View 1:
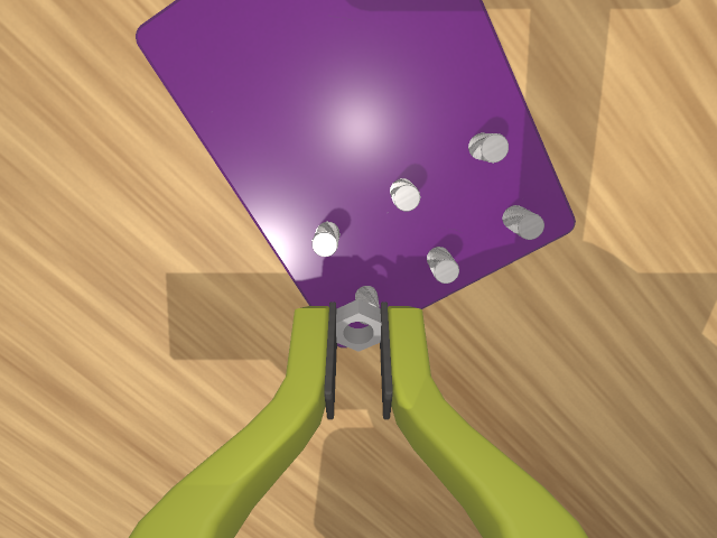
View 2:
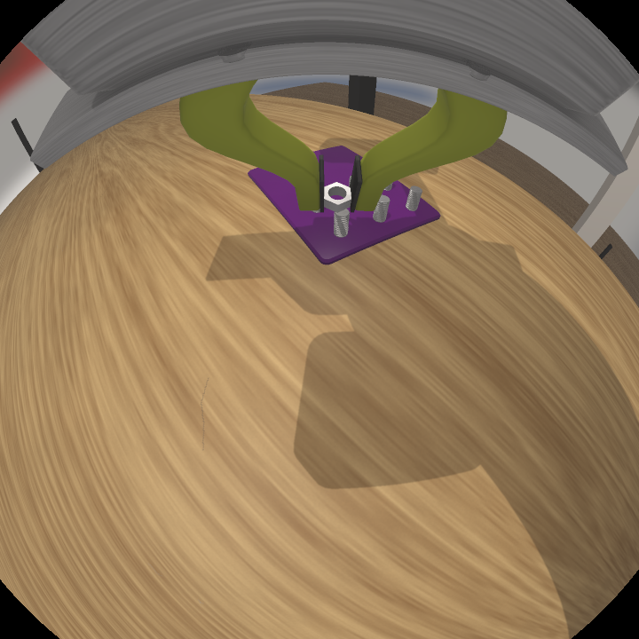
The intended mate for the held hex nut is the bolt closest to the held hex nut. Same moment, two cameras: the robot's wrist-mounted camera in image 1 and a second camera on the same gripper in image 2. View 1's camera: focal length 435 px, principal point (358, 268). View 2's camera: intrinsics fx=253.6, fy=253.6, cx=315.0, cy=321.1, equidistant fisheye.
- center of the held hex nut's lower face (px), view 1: (358, 317)
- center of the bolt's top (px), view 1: (367, 313)
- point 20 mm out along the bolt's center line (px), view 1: (369, 356)
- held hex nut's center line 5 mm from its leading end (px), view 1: (358, 332)
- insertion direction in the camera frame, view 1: [0.00, -0.31, 0.95]
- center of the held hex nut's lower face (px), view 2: (336, 201)
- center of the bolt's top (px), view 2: (341, 211)
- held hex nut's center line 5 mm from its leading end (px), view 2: (337, 193)
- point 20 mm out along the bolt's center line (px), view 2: (344, 166)
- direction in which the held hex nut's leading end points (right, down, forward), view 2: [0.02, 0.20, 0.98]
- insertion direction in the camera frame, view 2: [0.03, 0.46, 0.89]
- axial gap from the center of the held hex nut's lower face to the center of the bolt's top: 4.2 mm
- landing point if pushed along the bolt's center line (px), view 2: (336, 210)
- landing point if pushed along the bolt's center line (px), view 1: (358, 310)
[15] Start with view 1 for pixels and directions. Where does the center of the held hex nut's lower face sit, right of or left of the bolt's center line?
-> left
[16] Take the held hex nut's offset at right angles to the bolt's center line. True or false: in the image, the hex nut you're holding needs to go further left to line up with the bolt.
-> False
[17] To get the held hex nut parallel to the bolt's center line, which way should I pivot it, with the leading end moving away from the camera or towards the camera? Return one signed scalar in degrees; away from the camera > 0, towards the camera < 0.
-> 16
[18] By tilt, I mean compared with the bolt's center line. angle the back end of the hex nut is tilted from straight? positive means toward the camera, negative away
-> -16°
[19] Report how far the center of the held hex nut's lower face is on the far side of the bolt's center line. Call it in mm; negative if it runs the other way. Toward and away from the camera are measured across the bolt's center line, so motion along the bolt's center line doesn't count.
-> -1.0
